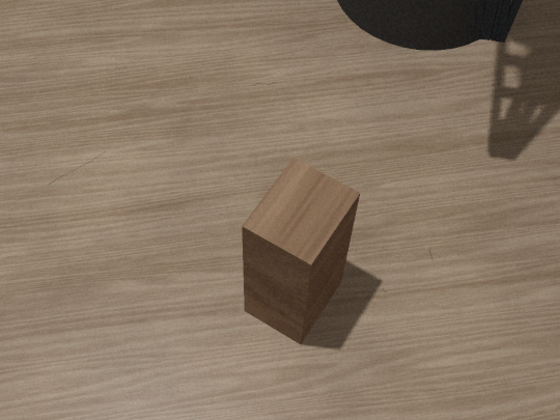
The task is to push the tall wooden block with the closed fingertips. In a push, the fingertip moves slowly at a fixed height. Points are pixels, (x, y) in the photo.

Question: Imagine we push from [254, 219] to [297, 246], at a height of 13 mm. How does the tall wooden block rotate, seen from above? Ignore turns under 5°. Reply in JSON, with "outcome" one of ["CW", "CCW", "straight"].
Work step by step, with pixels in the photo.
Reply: In the photo, it goes mostly right.
The center of mass is at [297, 257]. Projected to the push's height, it's at [294, 284].
The push's line passes above the center of mass.
Pushing right, above the center of mass, turns it clockwise.
Answer: {"outcome": "CW"}
